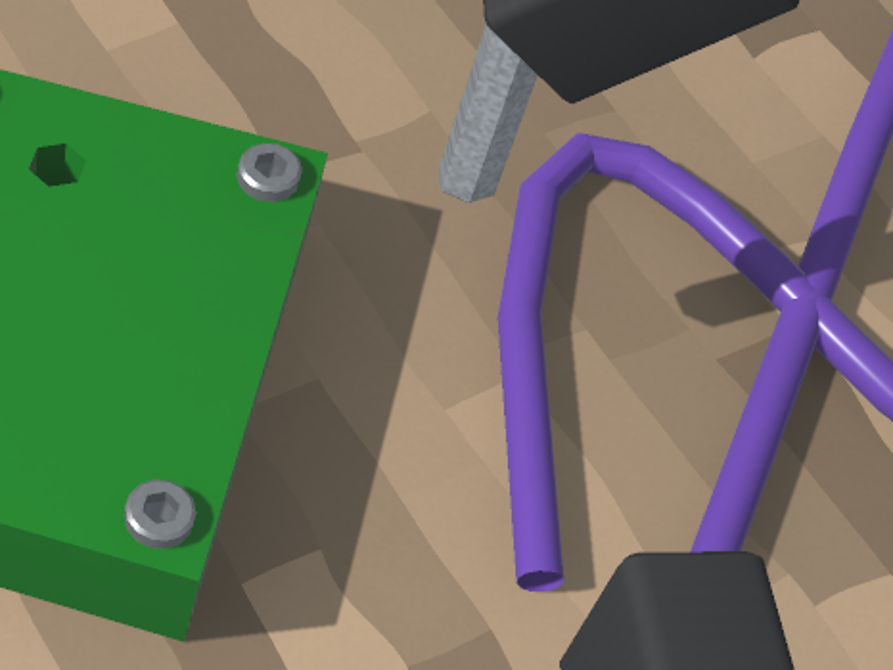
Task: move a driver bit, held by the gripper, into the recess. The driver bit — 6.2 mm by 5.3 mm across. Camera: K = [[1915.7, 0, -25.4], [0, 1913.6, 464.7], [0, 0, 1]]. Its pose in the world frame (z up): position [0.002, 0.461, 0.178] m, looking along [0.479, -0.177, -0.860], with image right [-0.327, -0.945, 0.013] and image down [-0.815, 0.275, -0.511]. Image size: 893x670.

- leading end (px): (464, 186)
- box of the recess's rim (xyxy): [29, 143, 85, 186]
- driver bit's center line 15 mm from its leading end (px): (507, 61)
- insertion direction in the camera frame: [-0.01, 0.51, 0.86]
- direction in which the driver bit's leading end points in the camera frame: [-0.08, 0.67, 0.73]
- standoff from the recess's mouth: 14.4 mm
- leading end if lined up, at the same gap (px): (64, 75)
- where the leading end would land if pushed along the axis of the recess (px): (433, 272)
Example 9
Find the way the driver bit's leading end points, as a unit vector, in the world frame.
[-0.17, 0.13, -0.98]
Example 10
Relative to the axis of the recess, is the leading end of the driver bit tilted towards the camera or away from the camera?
towards
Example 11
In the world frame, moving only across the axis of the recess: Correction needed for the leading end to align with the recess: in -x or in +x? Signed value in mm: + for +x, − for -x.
26.4
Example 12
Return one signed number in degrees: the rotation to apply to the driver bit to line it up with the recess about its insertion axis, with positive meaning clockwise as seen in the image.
14
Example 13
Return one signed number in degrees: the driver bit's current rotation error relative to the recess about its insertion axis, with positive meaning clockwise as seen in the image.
-14
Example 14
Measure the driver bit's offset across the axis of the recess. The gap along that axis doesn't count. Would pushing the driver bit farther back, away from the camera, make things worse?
No
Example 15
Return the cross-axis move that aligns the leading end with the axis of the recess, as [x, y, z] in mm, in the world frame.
[26.4, 32.8, 0.0]
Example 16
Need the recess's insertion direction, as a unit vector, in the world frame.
[0.00, 0.00, -1.00]
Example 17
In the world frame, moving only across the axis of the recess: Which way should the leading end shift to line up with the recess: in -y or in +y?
+y
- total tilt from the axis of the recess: 13°
